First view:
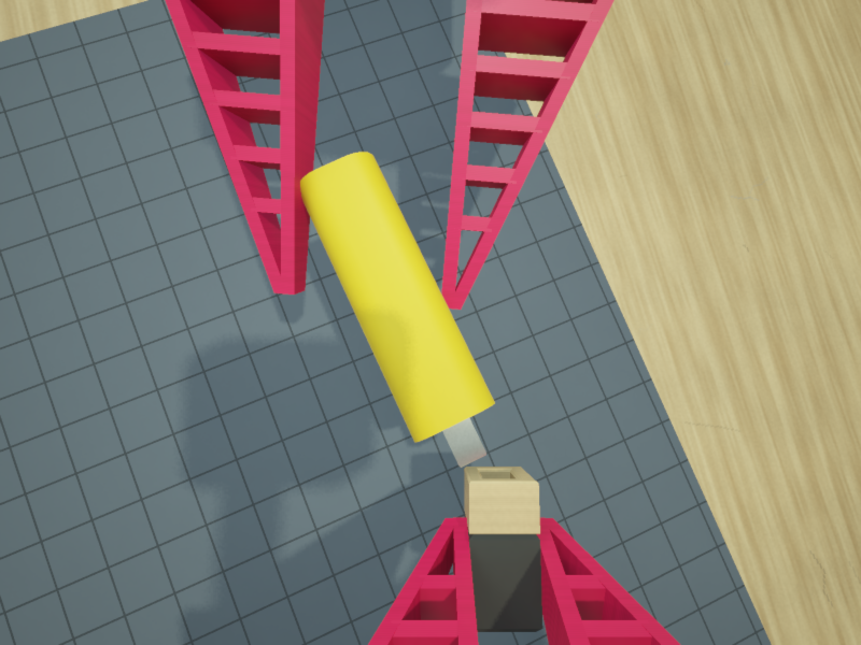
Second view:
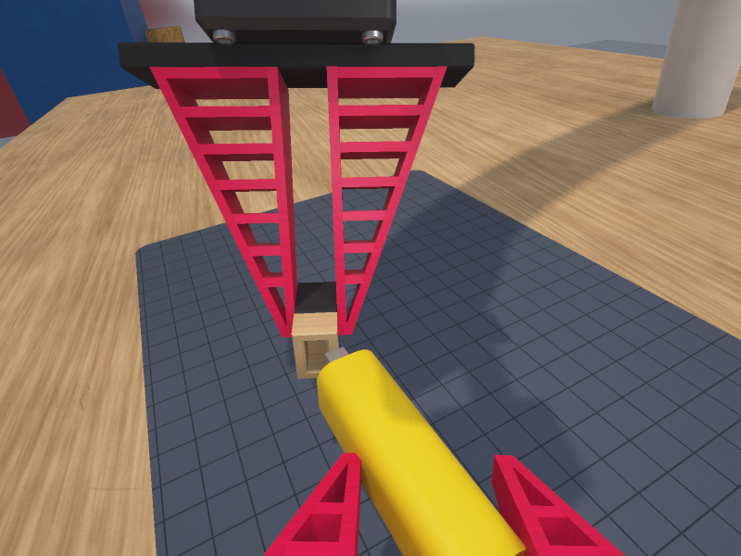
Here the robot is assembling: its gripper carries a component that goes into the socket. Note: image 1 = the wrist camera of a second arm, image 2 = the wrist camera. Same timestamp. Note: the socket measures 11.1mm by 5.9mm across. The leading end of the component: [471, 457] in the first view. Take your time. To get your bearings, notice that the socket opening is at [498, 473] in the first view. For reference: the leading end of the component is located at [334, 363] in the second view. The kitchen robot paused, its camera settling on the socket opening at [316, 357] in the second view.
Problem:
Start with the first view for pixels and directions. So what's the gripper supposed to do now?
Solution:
Tilt the component's rear end 25.7 degrees to the right, pivoting on its leading end. Move the component 4.8 mm to the right. Then push it straight in.
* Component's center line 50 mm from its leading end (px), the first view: [361, 225]
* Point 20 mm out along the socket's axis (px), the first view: [496, 365]
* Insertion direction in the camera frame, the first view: [0.00, 0.99, -0.14]
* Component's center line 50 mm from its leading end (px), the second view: [452, 539]
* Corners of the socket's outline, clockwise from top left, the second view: [303, 342], [326, 341], [328, 371], [307, 372]
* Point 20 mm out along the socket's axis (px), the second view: [313, 419]
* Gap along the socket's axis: 2.8 mm
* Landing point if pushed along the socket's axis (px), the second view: [334, 356]
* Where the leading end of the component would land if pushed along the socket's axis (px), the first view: [472, 473]

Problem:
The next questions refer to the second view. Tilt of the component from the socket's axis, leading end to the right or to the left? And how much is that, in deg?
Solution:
Left, 25.7 degrees

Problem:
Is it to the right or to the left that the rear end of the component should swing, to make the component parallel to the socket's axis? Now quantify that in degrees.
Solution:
Left, 25.7 degrees
